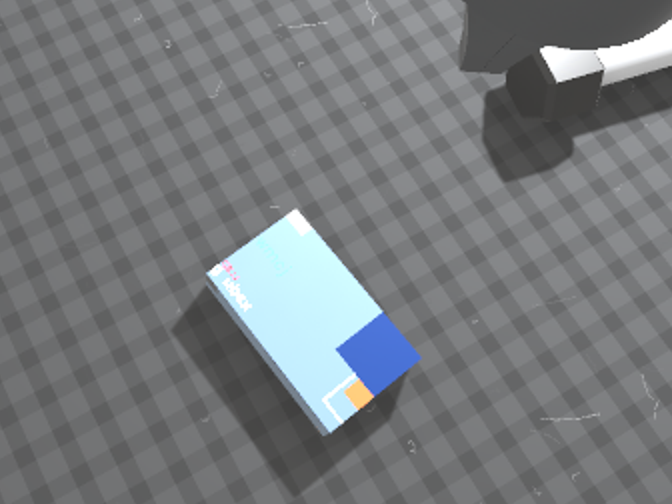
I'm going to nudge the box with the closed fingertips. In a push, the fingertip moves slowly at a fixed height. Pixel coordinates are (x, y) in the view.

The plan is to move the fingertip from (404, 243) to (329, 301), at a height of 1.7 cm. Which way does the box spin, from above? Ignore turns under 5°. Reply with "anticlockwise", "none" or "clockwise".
none
